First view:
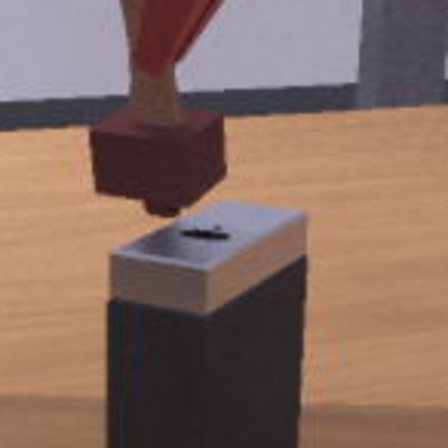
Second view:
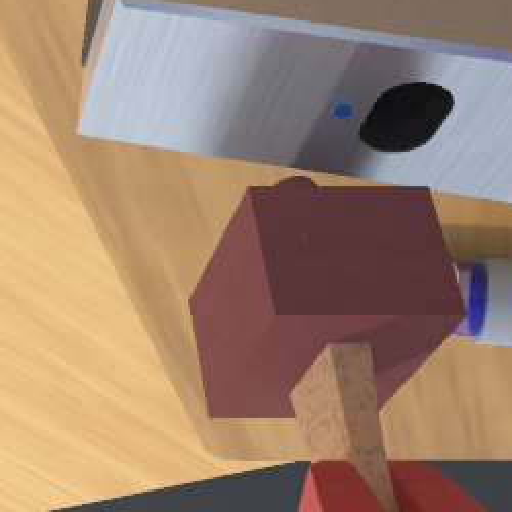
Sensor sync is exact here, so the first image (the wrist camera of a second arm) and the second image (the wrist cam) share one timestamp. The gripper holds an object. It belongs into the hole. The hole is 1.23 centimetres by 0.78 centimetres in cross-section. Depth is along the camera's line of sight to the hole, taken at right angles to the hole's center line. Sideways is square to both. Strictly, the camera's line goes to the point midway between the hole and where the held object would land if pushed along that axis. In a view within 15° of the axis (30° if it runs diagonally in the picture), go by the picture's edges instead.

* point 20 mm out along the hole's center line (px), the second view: (412, 268)
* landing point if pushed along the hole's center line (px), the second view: (287, 186)
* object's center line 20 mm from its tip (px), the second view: (320, 339)
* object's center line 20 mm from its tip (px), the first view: (157, 137)
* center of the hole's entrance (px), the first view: (205, 235)
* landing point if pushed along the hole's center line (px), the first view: (163, 219)
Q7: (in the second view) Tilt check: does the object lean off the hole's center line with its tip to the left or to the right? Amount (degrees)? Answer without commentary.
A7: 11° left
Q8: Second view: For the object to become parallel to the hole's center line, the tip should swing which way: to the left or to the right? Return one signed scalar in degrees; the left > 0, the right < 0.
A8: -11
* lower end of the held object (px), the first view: (163, 213)
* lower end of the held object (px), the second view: (287, 196)
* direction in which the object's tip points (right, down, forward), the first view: [0.08, 0.88, 0.47]
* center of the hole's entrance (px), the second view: (404, 118)
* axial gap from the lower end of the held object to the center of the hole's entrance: 0.0015 m
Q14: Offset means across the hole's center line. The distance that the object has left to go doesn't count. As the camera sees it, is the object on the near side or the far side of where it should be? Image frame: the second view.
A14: the far side
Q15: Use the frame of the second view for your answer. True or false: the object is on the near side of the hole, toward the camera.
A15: False
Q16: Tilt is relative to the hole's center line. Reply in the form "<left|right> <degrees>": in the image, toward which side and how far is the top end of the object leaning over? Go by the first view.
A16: left 5
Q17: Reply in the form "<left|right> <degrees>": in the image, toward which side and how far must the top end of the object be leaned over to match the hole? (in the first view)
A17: right 5
